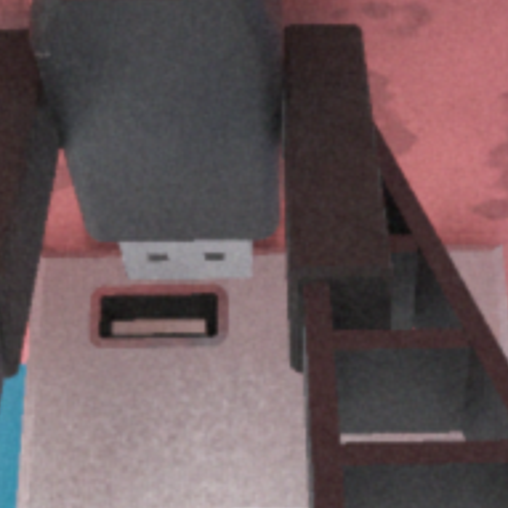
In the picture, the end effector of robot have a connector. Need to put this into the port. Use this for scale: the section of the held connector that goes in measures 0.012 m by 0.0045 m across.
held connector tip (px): (189, 258)
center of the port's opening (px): (158, 315)
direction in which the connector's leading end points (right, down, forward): [0.00, 0.47, 0.88]
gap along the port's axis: 11 mm
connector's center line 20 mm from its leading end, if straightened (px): (176, 165)
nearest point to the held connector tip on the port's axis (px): (150, 274)
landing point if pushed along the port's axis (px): (195, 300)
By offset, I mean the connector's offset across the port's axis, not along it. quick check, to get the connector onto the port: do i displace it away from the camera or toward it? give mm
toward the camera, 1 mm
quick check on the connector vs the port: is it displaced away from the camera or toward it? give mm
away from the camera, 1 mm
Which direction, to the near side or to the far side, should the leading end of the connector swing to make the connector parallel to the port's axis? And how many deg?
0.4° to the near side
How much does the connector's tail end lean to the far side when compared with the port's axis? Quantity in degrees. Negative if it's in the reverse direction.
-0.4
